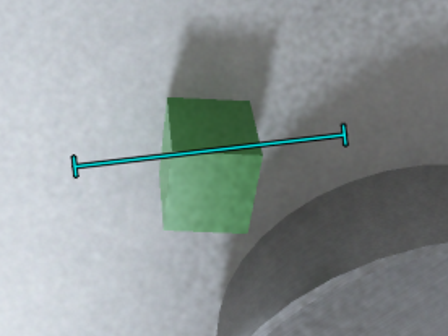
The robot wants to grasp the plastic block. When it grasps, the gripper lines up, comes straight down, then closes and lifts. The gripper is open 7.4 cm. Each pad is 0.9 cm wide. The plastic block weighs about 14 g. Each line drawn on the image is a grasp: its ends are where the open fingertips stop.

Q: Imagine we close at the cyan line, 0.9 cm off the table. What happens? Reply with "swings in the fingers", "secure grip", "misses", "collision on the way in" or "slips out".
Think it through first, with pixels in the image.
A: Open fingertips: (74, 166) and (344, 134)
Way in: clear.
The fingers overlap it by 1.9 cm from their tips.
Width at the pads: 2.4 cm
Once gripped, the pads press on it about 10° from head-on.
Weight: about 14 g
Center of mass: (207, 165), 0.1 cm horizontally from the middle of where it's gripped
The pads can hold that.
Answer: secure grip
